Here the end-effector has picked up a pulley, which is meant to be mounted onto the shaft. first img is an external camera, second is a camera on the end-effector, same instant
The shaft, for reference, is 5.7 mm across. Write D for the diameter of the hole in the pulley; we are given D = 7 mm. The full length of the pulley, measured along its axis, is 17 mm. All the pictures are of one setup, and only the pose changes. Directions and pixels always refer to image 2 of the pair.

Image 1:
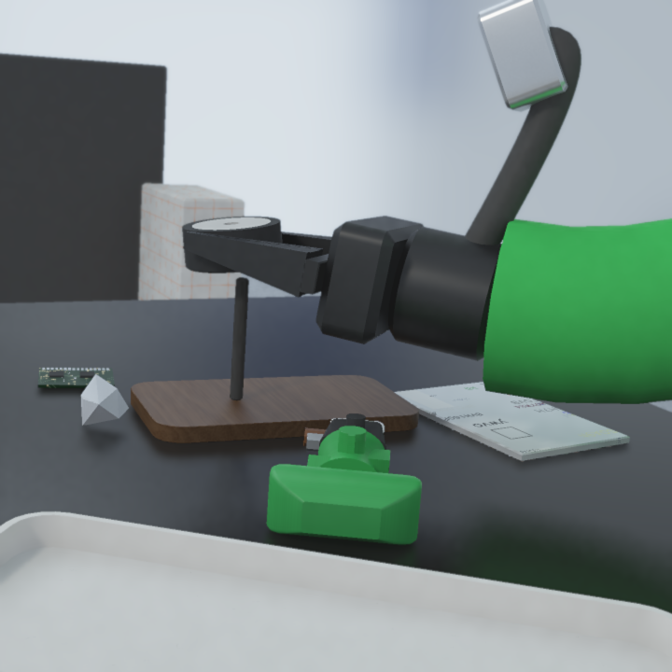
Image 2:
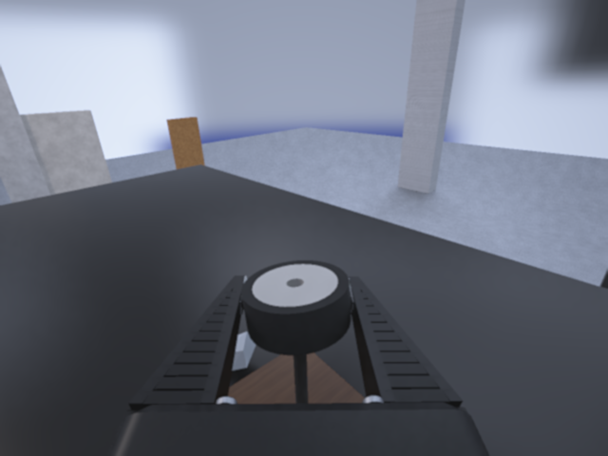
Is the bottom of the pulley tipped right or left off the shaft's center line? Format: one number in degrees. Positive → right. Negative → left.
3
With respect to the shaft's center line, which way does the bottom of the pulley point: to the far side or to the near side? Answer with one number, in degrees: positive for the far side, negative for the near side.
-7
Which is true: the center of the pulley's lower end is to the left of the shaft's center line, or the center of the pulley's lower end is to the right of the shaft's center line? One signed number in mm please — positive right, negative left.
0
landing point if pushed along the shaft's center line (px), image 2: (299, 331)
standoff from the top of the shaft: 6 mm

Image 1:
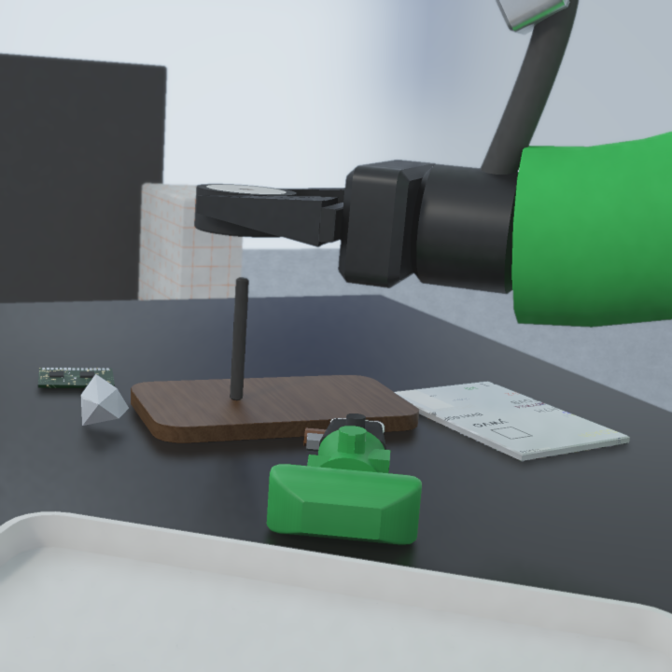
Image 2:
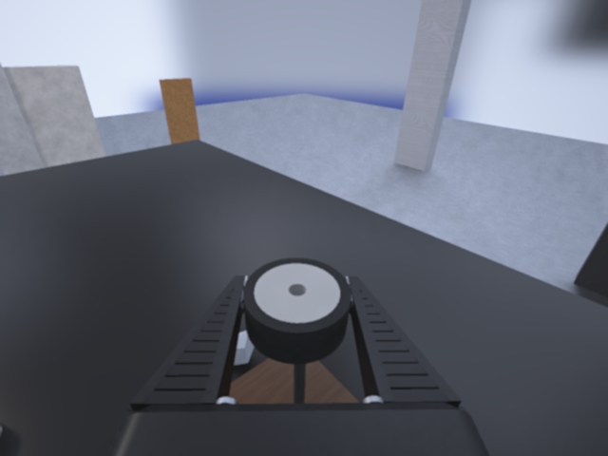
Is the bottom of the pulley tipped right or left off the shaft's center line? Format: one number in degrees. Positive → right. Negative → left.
-1
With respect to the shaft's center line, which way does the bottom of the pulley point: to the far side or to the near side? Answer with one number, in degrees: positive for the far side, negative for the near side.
1
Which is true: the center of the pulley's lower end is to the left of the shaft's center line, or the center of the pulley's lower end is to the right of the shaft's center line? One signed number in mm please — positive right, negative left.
-2
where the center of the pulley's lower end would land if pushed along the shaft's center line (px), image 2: (295, 353)
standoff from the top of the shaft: 21 mm

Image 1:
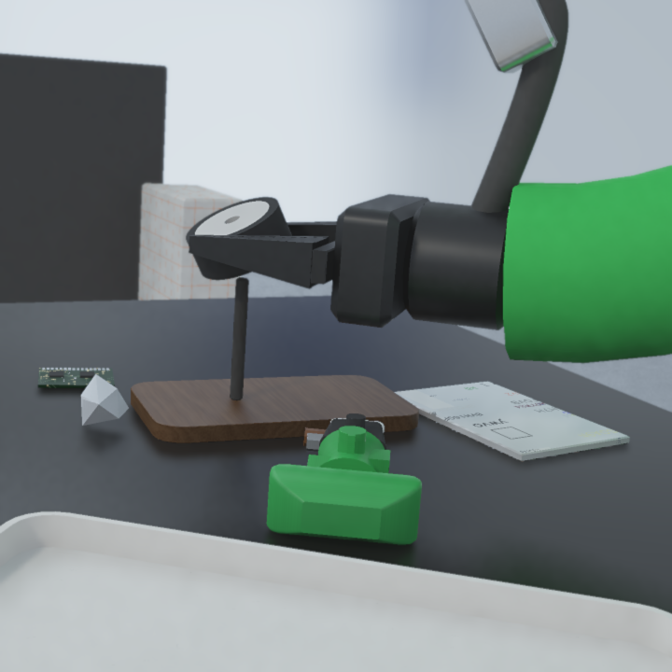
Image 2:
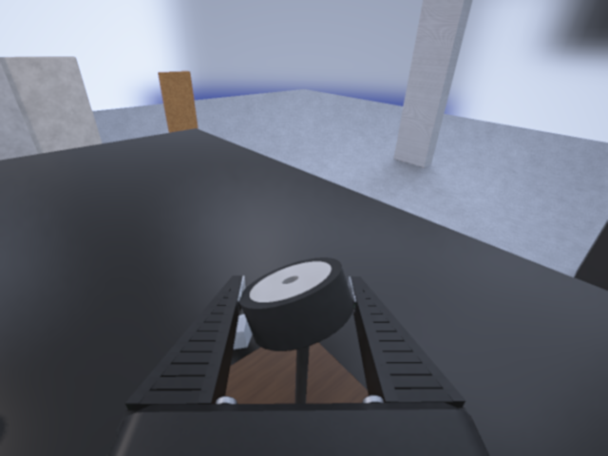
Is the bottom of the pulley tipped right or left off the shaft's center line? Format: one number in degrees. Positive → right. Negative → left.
20
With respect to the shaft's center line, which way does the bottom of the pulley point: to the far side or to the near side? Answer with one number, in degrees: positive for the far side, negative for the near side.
-19
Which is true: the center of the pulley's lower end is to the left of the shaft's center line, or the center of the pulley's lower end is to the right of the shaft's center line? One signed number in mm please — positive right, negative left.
0
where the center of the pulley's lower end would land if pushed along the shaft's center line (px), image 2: (303, 335)
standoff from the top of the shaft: 10 mm

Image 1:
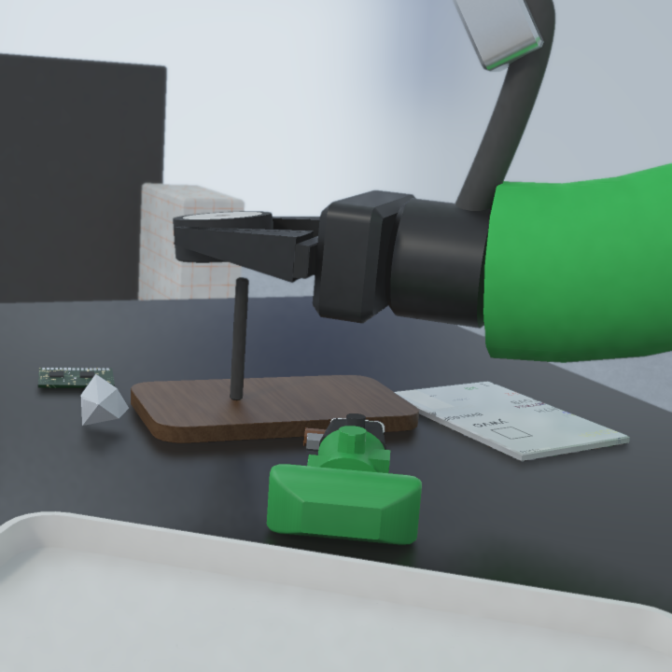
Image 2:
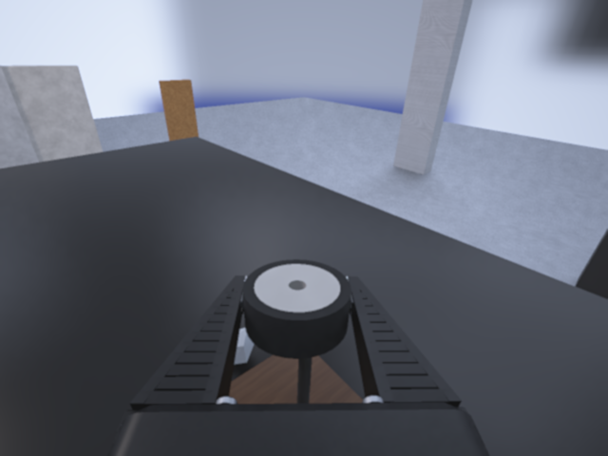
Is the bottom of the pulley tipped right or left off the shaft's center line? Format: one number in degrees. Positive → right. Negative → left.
0
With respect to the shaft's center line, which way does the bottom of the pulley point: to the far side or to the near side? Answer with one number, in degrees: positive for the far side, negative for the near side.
-7
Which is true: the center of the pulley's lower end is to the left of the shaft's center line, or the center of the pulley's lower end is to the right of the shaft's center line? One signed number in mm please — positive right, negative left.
-4
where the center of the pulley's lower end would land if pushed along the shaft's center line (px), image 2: (296, 336)
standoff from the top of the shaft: 9 mm

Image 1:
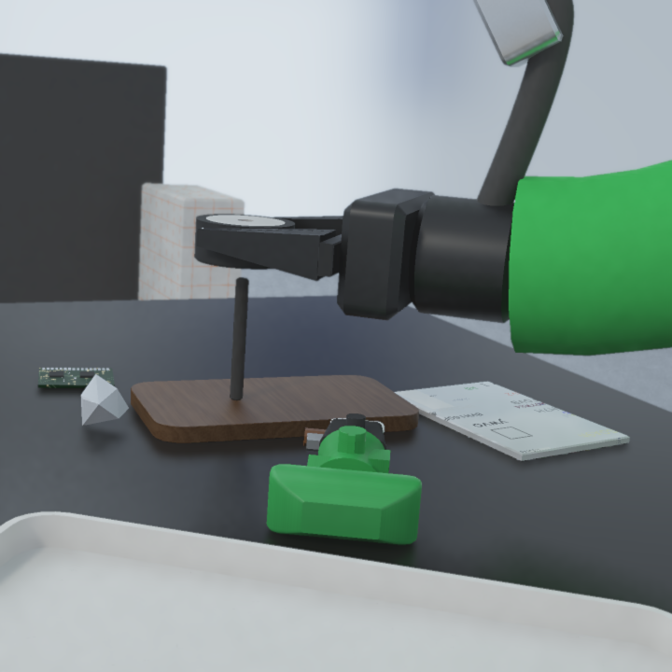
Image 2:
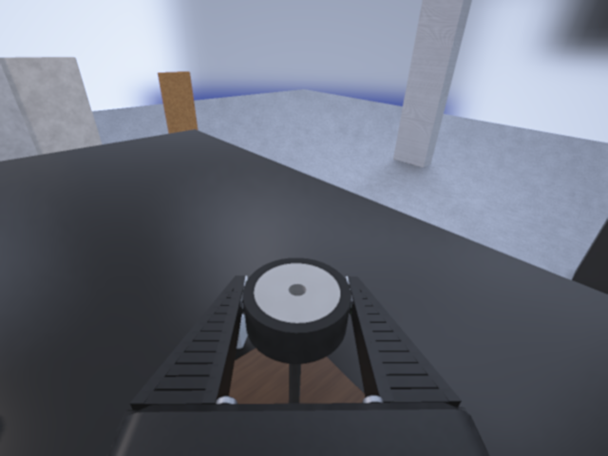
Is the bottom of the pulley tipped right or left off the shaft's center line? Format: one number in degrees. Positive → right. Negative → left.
0
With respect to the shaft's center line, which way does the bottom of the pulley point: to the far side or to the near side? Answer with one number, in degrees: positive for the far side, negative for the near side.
0
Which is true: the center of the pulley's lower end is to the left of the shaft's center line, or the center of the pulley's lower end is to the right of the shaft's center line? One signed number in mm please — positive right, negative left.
0
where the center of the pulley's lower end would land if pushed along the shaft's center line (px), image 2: (296, 333)
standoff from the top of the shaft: 7 mm
